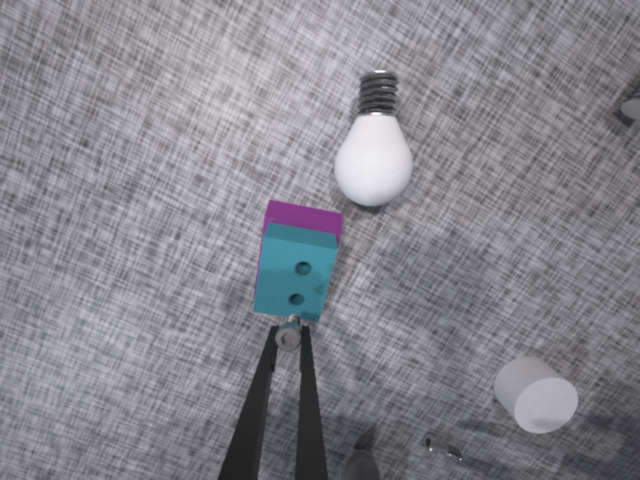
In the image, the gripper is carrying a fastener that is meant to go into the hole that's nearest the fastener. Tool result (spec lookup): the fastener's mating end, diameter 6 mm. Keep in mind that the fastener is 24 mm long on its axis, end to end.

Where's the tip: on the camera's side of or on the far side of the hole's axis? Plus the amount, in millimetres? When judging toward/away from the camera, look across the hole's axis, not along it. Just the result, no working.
0 mm
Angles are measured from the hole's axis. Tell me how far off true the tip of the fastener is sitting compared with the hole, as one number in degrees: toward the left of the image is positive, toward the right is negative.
-3.6°
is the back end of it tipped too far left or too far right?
left
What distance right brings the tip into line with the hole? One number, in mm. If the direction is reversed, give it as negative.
0
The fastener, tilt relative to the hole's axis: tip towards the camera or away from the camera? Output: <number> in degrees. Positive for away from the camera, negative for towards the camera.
25.7
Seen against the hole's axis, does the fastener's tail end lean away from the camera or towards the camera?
Towards
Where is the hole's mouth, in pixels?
[296, 300]
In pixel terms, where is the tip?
[294, 321]
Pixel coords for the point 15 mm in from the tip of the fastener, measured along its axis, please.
[290, 331]
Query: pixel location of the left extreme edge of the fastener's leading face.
[287, 320]
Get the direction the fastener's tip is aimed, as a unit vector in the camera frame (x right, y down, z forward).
[0.00, 0.03, 1.00]
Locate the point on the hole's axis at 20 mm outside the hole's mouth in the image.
[293, 330]
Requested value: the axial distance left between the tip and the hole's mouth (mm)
14
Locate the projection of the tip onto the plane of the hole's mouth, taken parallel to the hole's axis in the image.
[296, 301]
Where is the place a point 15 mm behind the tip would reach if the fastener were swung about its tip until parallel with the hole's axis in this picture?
[291, 347]
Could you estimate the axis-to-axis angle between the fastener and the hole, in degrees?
25.9
